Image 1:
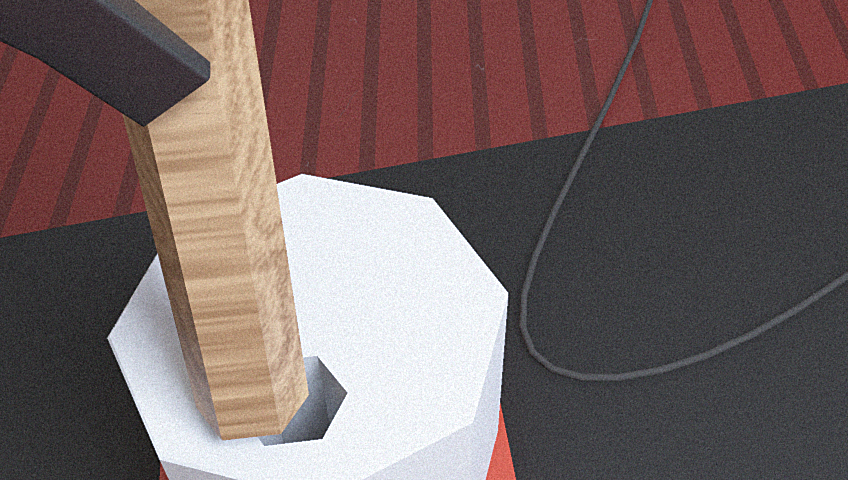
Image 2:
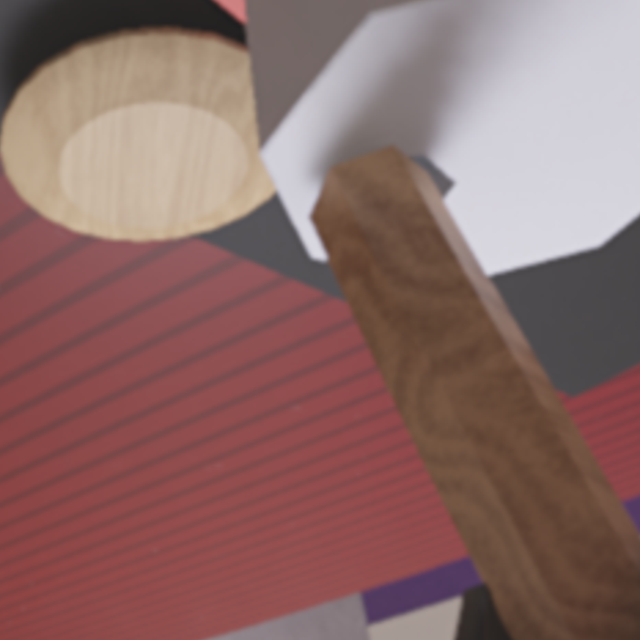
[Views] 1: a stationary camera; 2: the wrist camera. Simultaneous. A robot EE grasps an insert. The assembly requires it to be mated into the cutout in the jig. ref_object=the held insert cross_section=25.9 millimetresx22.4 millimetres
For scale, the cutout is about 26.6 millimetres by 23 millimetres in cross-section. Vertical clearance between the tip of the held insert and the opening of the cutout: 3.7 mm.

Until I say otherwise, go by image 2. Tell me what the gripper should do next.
Swing the insert's back end 11.8° left and 5.6° away from the camera, pivoting on its leading end. Shift the insert 5.2 mm right and 7.0 mm away from the camera. Then push it straight in.
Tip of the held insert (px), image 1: x=252, y=401
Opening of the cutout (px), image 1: x=291, y=399
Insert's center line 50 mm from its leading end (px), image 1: x=217, y=224
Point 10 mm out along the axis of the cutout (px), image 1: x=286, y=376
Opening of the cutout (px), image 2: x=394, y=194
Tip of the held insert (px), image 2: x=368, y=194
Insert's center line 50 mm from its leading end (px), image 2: x=471, y=390
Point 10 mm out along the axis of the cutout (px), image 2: x=403, y=233
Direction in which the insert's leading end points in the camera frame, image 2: [-0.46, -0.75, 0.47]
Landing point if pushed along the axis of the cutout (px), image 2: x=365, y=180
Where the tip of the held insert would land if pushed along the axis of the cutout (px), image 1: x=255, y=409
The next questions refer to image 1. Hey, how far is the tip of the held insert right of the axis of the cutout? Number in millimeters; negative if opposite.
-8.7
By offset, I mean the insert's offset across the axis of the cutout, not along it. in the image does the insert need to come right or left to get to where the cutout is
right
